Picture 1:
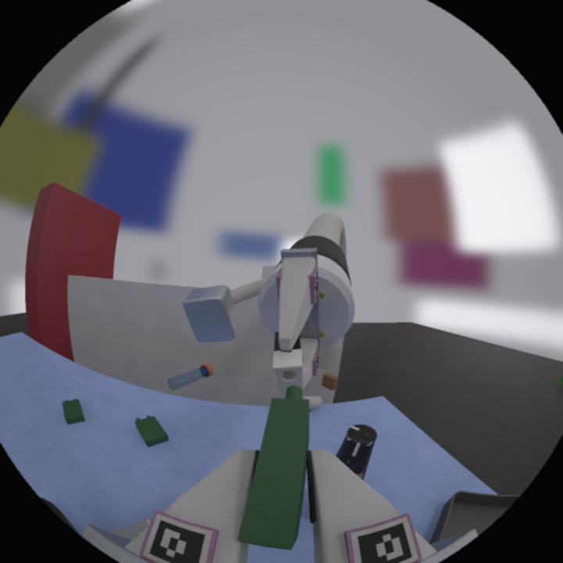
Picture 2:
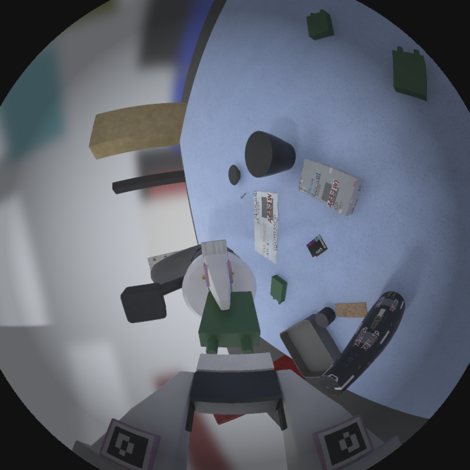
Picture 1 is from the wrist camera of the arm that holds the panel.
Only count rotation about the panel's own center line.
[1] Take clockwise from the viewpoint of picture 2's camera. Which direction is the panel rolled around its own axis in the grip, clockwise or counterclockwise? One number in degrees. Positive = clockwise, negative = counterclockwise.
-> 6

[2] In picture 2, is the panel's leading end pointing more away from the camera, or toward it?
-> toward

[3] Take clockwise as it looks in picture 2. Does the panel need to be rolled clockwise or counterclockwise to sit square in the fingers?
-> counterclockwise

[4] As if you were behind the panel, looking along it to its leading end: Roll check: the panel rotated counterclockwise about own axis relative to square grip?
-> yes
